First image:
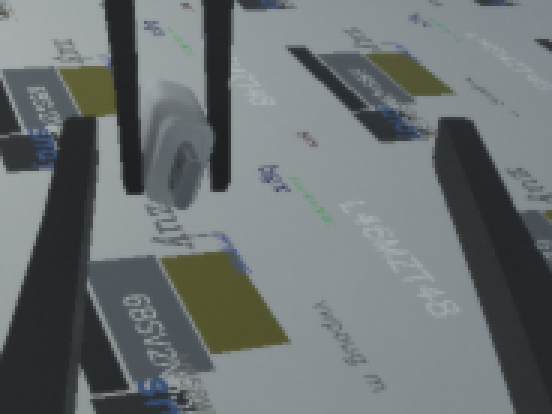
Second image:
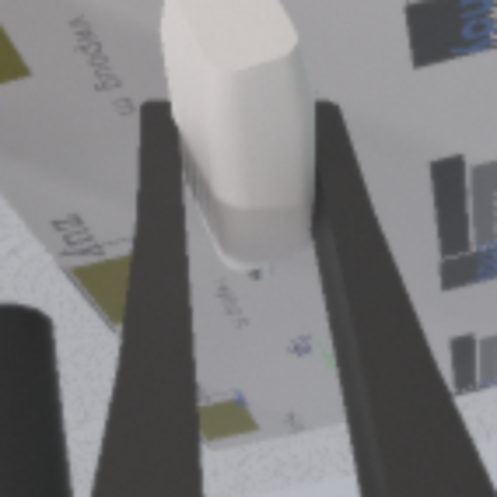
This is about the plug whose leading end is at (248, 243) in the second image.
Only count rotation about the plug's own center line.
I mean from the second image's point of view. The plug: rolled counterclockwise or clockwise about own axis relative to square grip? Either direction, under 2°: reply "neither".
counterclockwise

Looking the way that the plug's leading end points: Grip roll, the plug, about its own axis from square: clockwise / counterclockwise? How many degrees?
counterclockwise, 18°

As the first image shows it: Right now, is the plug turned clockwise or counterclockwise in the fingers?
clockwise
